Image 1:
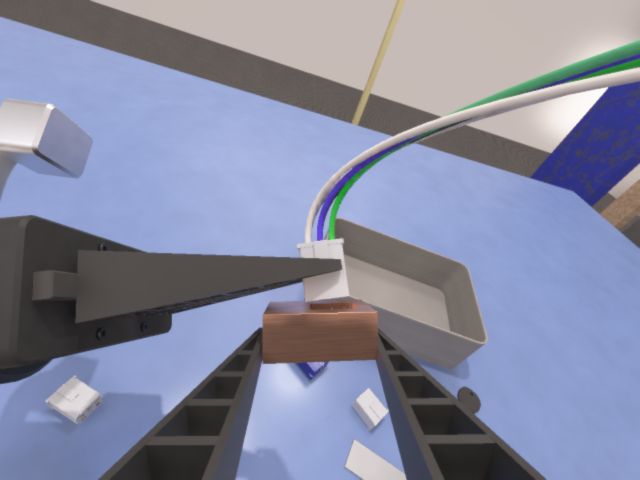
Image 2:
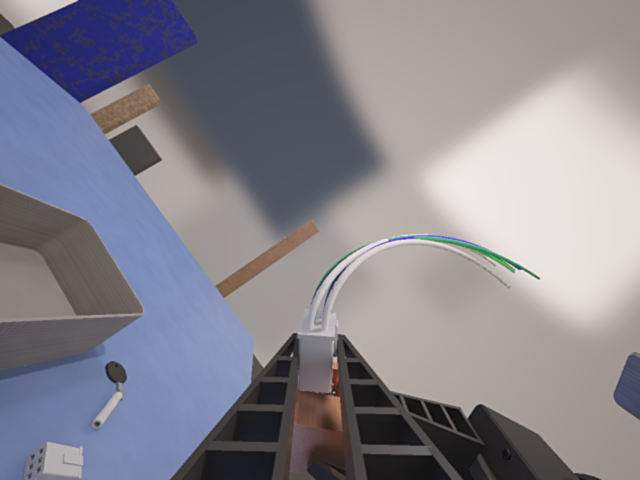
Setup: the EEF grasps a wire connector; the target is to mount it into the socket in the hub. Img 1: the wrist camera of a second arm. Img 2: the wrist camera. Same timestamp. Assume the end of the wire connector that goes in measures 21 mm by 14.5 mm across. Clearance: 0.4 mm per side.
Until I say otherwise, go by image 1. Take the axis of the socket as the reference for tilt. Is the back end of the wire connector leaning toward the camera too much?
No
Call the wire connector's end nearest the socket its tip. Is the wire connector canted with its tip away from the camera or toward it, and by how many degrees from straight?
Tip toward the camera, 9°
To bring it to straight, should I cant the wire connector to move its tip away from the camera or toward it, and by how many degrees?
Tip away from the camera, 9°
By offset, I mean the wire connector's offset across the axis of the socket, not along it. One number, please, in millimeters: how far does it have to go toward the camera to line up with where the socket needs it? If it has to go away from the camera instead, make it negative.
+5 mm
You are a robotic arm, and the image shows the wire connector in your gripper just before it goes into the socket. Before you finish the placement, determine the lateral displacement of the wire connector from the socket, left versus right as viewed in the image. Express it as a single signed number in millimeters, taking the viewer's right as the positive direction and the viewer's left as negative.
-2 mm
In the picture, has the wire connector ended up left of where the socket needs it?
Yes
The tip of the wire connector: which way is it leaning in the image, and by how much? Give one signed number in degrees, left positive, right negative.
-7°
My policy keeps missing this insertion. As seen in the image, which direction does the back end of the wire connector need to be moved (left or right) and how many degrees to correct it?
Right, 7 degrees
